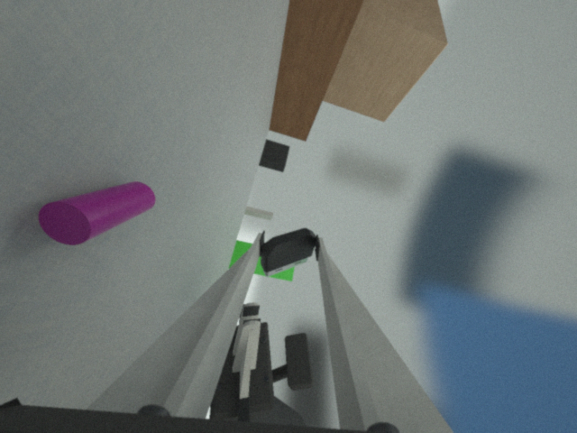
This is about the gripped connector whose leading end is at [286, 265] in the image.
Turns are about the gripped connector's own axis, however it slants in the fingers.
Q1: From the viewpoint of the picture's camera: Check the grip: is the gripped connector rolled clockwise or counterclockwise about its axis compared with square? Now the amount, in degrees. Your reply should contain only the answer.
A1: Counterclockwise, 31°
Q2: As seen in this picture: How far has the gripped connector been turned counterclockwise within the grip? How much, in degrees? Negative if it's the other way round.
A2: +31
